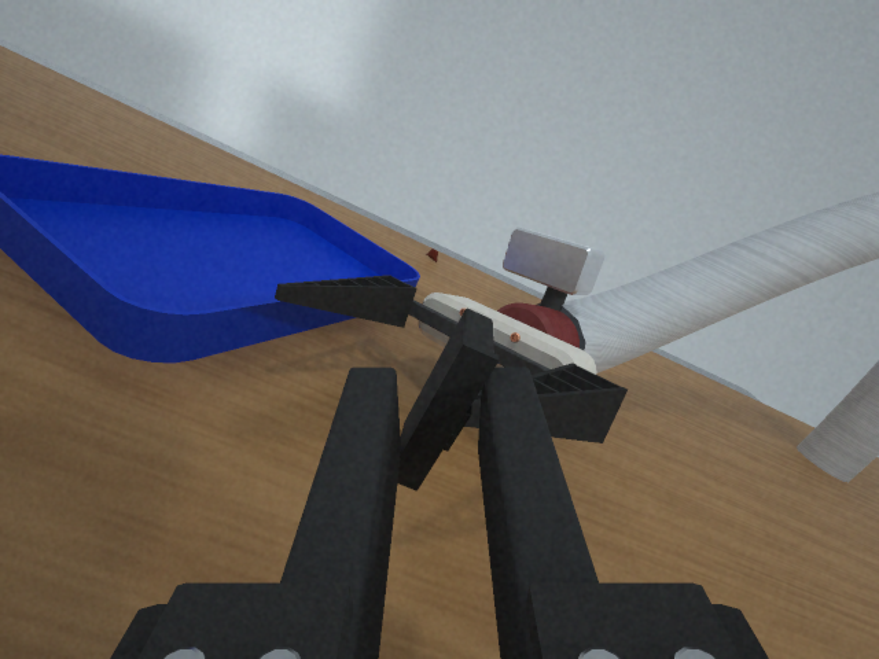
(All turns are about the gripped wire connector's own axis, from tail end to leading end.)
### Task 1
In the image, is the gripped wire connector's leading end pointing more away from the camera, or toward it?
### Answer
Away
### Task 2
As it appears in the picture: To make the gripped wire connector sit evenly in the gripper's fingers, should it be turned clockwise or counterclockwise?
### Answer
Counterclockwise
